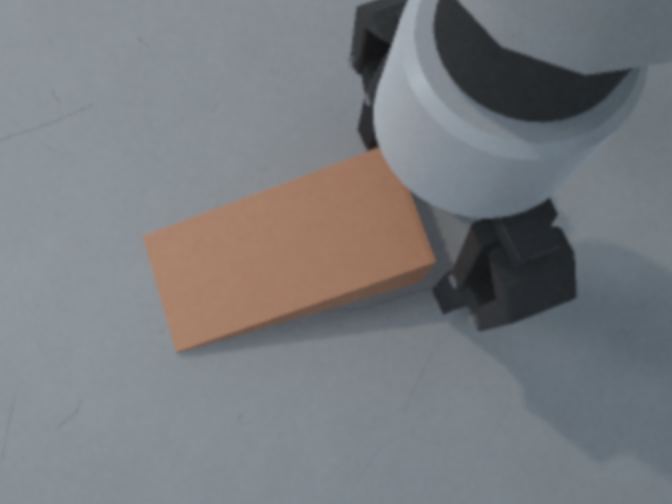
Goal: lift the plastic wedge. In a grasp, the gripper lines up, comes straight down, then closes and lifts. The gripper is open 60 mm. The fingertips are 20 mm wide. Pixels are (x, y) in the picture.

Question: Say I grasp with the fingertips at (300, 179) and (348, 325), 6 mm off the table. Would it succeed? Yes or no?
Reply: Yes
